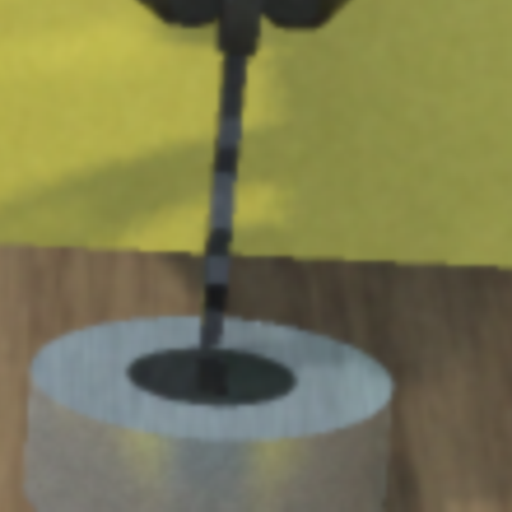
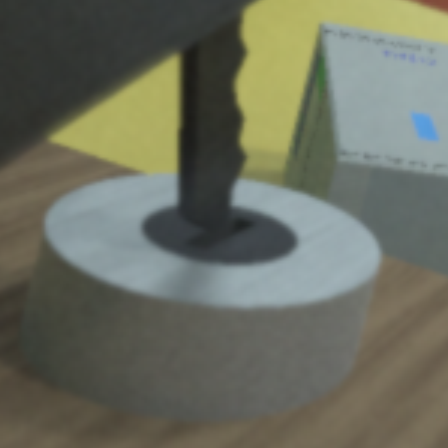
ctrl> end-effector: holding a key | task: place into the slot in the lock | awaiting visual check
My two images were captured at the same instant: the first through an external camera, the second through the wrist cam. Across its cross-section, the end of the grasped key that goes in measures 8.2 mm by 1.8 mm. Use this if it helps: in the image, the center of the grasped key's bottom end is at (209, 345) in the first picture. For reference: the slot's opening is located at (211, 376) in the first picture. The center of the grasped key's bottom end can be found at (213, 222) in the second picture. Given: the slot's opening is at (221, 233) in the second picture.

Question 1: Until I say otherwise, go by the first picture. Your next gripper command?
Tilt the key's tail end 16 degrees closer to the camera, pivoting on its bottom. Move the key 2.4 mm closer to the camera. Then slide it straight in.
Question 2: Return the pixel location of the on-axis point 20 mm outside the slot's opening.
(225, 145)
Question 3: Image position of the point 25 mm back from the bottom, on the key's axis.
(237, 44)
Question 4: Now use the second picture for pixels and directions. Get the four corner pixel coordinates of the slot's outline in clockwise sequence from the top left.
(182, 242), (236, 216), (257, 224), (205, 250)
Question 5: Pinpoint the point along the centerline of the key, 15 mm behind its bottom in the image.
(217, 79)
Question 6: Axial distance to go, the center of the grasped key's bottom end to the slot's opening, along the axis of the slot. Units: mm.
1.9 mm
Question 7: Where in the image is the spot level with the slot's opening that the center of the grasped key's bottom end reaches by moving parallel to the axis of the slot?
(209, 241)
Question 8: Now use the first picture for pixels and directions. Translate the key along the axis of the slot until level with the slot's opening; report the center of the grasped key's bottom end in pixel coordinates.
(208, 367)
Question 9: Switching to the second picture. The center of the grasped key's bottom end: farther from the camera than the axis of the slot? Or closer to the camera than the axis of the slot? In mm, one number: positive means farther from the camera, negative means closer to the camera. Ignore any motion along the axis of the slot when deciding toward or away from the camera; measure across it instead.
-2.2
